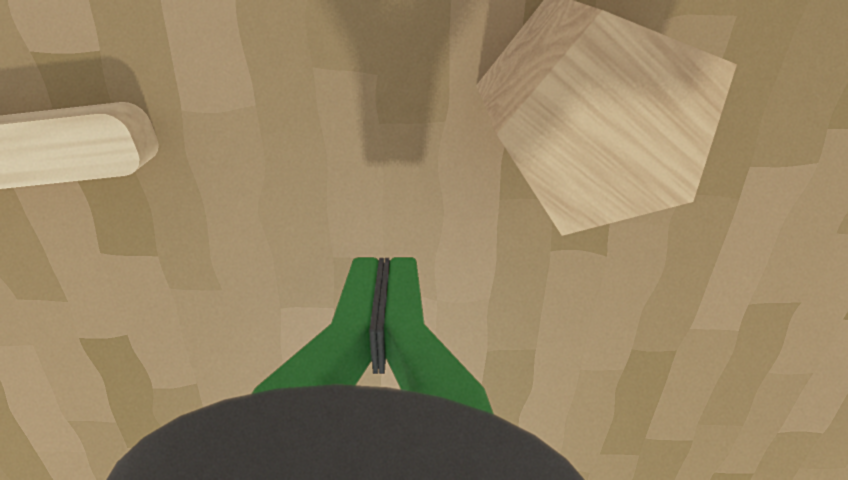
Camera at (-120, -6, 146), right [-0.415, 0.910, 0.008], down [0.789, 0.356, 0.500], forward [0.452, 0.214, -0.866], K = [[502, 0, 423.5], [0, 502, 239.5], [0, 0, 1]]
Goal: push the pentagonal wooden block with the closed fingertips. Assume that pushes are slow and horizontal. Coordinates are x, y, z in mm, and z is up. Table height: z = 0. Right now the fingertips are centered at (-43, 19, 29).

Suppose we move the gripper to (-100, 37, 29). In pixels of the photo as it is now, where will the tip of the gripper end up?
(548, 124)

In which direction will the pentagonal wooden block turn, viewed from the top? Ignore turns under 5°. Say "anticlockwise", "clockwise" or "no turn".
clockwise
